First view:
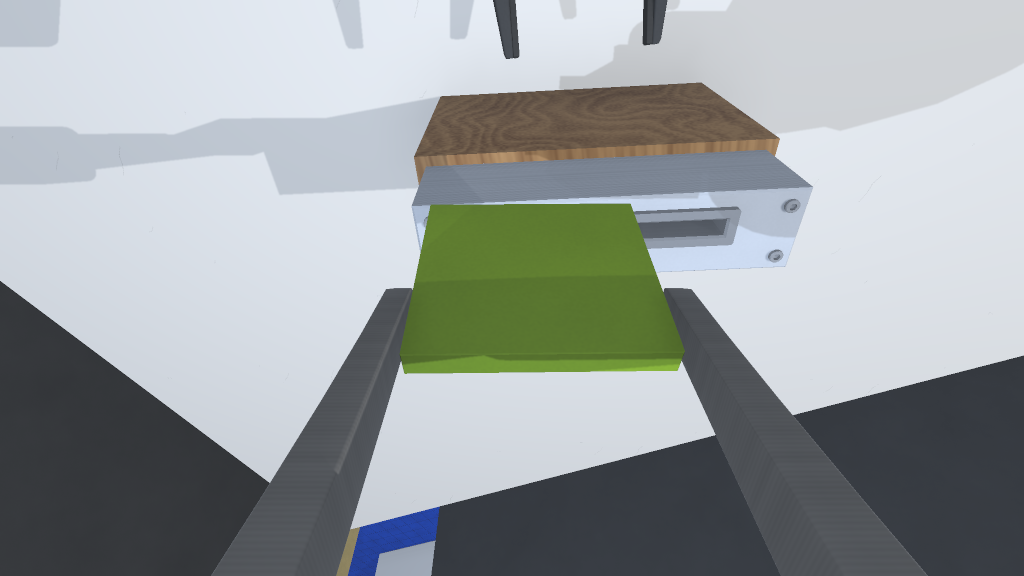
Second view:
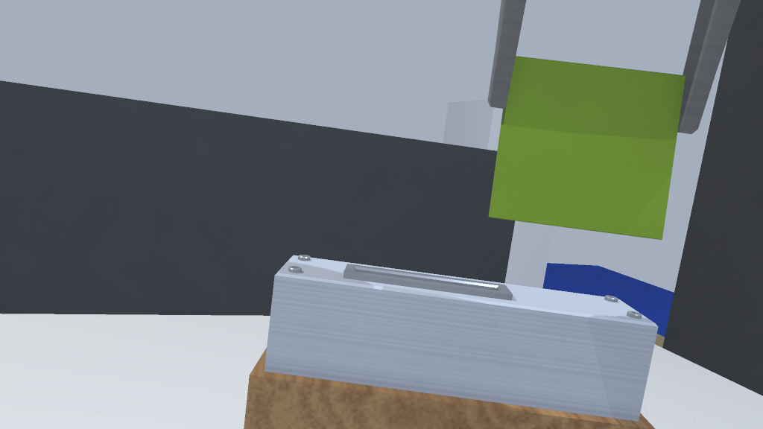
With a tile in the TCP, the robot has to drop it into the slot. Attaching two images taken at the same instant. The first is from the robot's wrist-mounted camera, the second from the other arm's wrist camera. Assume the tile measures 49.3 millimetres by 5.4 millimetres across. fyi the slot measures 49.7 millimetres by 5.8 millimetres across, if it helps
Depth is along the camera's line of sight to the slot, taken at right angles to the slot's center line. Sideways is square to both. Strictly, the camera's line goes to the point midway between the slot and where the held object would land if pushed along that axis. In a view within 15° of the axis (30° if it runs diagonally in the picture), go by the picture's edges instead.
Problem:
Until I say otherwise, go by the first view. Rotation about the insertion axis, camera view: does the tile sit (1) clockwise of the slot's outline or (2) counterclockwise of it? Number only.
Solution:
1
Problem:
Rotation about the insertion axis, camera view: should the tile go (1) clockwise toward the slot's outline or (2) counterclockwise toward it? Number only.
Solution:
2
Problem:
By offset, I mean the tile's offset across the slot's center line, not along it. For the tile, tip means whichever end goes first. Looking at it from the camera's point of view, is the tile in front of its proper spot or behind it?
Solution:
front
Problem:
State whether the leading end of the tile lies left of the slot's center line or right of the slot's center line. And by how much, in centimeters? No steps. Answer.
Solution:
left, 2.9 cm
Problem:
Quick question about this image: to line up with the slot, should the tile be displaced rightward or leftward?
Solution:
It should be displaced rightward.
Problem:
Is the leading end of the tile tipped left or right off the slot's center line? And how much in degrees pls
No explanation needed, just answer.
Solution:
right, 1.9°
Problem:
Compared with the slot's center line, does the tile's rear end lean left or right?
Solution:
left
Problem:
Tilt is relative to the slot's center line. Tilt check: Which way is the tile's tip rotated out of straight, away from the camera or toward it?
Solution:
The tip is rotated 6.1° toward the camera.
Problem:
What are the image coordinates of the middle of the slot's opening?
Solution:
(647,231)
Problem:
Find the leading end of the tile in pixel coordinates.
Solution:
(530,212)
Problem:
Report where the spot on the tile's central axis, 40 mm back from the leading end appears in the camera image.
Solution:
(539,331)
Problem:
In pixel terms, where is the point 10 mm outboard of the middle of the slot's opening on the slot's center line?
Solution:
(655,247)
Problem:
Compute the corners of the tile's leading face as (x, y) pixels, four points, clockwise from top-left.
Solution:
(430,204), (630,202), (626,221), (433,222)
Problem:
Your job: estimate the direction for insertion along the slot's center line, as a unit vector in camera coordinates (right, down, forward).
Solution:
[-0.01, -0.59, 0.81]
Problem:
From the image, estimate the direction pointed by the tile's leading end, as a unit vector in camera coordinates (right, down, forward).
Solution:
[-0.01, -0.67, 0.74]
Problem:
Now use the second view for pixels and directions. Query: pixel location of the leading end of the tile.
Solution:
(573,228)
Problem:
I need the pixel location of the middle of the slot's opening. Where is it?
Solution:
(427,278)
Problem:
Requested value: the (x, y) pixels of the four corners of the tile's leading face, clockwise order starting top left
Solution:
(488,217), (491,217), (662,240), (653,238)
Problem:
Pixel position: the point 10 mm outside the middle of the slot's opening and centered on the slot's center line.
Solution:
(431,250)
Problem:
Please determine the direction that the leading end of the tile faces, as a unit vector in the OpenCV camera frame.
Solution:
[-0.13, 0.99, 0.02]
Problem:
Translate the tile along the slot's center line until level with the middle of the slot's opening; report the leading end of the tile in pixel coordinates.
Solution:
(557,313)
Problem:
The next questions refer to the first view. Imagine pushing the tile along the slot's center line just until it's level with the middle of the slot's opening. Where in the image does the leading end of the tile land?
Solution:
(526,171)
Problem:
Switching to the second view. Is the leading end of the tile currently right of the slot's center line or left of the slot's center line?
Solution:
right
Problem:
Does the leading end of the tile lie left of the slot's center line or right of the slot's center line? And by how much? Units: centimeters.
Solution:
right, 4.2 cm
